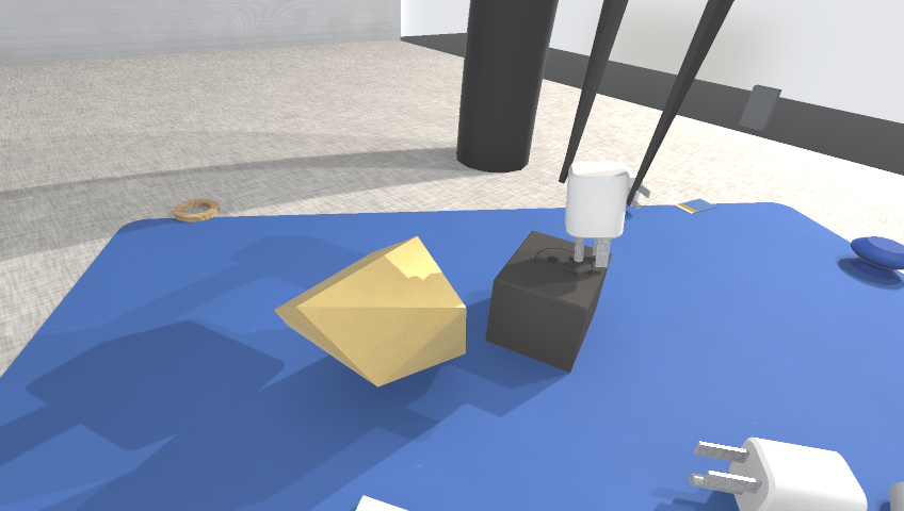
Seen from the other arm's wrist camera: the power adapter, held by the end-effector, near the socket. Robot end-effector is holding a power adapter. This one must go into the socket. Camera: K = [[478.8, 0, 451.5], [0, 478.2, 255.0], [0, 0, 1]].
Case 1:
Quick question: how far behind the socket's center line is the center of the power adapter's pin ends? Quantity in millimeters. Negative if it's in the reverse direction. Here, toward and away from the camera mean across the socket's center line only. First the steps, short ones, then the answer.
Tip at [589, 260], socket at [563, 262]
Gap along the axis ≈ 1.1 mm
Pushed straight in, it lands at [589, 262]
Its miss has a component of 5.8 px away from the viewer
Scale that way ≈ 0.96 px/mm
Offset = 5.8 / 0.96 = 6.0 mm
So: 6.0

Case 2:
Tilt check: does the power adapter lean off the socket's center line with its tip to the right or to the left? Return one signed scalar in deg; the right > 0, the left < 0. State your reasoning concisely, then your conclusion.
Tip at [589, 260]
50 mm back along its center line: [598, 170]
If it were straight, that would be at [612, 173]
The difference has a component of 14.6 px to the left
At about 2.16 px/mm, that's 14.6 / 2.16 = 6.8 mm
Its top leans asin(6.8 / 50) = 8° that way, so its tip points to the right
So: 8

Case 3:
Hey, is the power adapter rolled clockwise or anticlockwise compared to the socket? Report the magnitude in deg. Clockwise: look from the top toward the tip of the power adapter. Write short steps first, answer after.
Across its tip, its midline runs from [574, 260] to [605, 261]
Matched to the socket, that would run from [574, 258] to [605, 263]
So it's rolled about 18° anticlockwise
So: anticlockwise, 18 degrees

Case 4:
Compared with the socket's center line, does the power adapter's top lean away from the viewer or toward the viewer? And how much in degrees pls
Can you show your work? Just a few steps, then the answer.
If it were straight, the power adapter would be seen about 60° from end-on
It's seen about 62° from end-on
Its top leans 62 - 60 = 2° away from the viewer, so its tip points toward the viewer
So: away, 2 degrees
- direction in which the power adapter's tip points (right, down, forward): [0.05, 0.88, 0.47]
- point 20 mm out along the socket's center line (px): [570, 229]
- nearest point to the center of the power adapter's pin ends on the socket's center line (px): [563, 260]
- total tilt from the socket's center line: 8 degrees
